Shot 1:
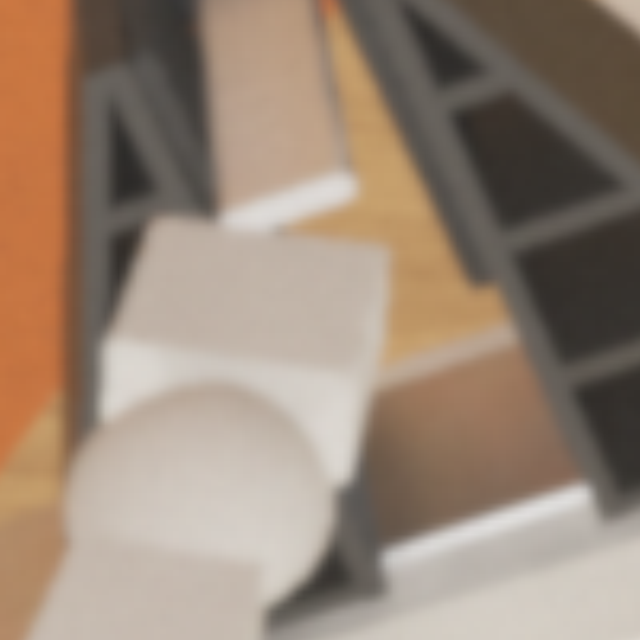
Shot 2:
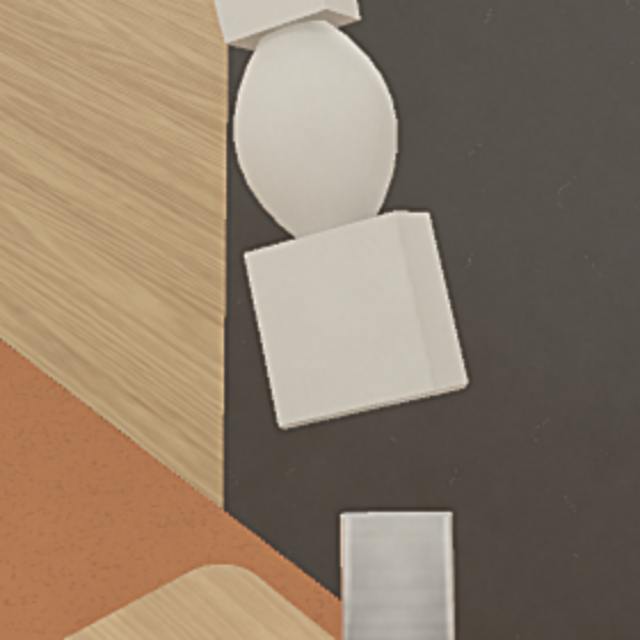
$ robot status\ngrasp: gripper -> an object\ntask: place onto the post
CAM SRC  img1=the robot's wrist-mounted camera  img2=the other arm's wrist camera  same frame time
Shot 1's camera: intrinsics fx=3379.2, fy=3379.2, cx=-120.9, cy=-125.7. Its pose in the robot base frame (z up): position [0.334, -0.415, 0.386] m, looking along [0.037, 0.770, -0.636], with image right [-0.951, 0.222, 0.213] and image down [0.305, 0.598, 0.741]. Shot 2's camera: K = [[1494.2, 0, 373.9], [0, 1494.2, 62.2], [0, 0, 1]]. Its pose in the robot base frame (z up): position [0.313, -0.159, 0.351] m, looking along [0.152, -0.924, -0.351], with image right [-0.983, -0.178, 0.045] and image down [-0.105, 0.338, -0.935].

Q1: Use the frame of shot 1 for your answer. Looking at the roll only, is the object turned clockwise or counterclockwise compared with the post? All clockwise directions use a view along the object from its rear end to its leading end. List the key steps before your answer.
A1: Across its leading end, its midline runs from (152, 264) to (386, 296)
Matched to the post, that would run from (161, 305) to (379, 253)
So it's rolled about 24° clockwise
Answer: clockwise
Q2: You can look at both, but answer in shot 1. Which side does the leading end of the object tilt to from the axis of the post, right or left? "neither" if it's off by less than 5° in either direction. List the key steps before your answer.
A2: Leading end at (268, 280)
30 mm back along its center line: (166, 604)
If it were straight, that would be at (315, 638)
The difference has a component of 143.7 px left
At about 21.01 px/mm, that's 143.7 / 21.01 = 6.8 mm
Its rear end leans asin(6.8 / 30) = 13° that way, so its leading end points right
Answer: right
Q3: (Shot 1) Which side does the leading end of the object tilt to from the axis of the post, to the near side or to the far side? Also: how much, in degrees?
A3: 5° to the far side
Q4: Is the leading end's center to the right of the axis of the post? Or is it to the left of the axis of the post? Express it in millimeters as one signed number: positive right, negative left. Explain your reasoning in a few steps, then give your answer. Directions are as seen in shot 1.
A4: Leading end at (268, 280), post at (287, 206)
Gap along the axis ≈ 7.6 mm
Pushed straight on, it lands at (259, 205)
Its miss has a component of 28.3 px left
Scale that way ≈ 17.48 px/mm
Offset = 28.3 / 17.48 = 1.6 mm
Answer: -1.6
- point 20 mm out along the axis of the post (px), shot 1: (318, 416)
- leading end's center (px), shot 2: (374, 408)
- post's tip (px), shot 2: (396, 514)
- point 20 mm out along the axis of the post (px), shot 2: (391, 240)
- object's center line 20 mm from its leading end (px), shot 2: (318, 148)
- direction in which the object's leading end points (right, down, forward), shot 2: [0.22, 0.95, -0.22]
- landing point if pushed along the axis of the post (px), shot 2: (376, 512)
